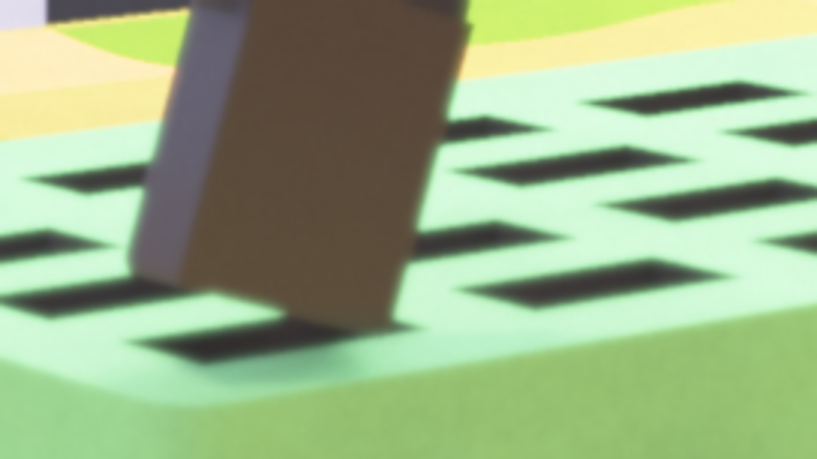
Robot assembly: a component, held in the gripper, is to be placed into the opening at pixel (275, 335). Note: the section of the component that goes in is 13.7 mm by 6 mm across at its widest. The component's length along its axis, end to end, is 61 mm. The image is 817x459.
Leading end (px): (255, 305)
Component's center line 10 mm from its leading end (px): (304, 123)
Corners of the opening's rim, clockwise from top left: (117, 341), (343, 305), (432, 328), (204, 366)
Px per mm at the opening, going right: 18.3
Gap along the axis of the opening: 2.9 mm
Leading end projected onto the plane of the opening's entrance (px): (255, 359)
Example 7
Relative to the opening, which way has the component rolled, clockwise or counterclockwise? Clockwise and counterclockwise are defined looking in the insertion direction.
Clockwise
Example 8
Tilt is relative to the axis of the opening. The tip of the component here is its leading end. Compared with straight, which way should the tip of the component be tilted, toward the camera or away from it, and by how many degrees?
Away from the camera, 11°
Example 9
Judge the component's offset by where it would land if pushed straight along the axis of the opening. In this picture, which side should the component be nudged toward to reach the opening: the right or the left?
It should be nudged toward the right.
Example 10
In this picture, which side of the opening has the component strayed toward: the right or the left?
It has strayed toward the left.
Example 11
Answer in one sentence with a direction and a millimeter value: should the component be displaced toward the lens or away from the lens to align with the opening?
It should be displaced 6.0 mm away from the lens.
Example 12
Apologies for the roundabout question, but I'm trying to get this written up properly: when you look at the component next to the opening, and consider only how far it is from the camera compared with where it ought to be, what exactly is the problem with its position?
It's too close to the camera
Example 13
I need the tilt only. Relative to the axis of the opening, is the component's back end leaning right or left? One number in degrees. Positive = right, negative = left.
15
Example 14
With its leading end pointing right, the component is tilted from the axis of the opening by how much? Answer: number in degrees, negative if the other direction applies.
-15
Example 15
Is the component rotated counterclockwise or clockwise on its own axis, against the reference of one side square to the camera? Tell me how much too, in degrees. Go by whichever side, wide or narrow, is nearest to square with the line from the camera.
Counterclockwise, 32 degrees
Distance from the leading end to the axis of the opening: 6.1 mm
